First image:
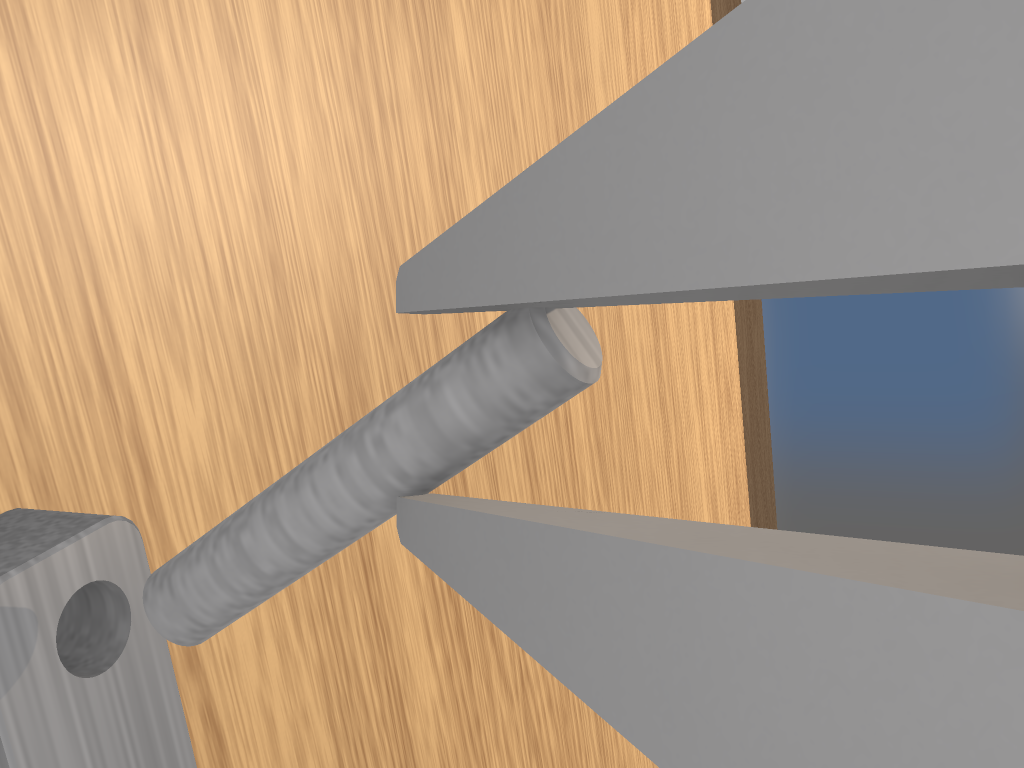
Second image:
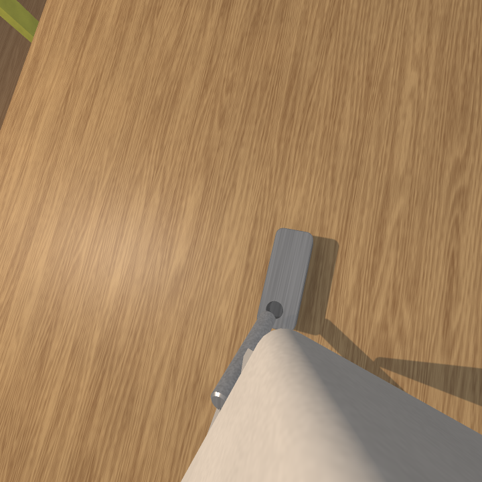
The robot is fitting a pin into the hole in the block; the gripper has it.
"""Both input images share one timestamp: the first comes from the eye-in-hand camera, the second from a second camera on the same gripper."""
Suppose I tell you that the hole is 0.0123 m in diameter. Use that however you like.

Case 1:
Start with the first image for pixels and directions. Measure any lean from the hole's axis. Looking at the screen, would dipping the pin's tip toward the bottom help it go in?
No

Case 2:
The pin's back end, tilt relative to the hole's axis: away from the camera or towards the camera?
towards

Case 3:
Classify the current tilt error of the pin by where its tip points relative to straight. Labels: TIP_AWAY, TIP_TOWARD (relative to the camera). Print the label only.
TIP_AWAY

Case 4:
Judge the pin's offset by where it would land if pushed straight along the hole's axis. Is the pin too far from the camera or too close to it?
Too close to the camera, by 1.3 mm.
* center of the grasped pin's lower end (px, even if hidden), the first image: (175, 608)
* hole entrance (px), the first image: (95, 628)
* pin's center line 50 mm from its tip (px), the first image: (466, 405)
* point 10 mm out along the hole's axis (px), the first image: (154, 637)
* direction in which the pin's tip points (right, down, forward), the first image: [-0.73, 0.51, 0.45]
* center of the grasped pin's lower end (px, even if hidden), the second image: (268, 316)
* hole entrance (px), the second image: (274, 309)
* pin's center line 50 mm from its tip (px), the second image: (234, 377)
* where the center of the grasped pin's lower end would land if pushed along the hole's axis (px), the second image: (271, 314)
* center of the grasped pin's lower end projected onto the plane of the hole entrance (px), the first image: (94, 598)

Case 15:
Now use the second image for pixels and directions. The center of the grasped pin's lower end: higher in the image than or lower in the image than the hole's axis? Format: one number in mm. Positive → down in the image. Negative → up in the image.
+3.4

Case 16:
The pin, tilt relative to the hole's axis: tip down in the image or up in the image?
up
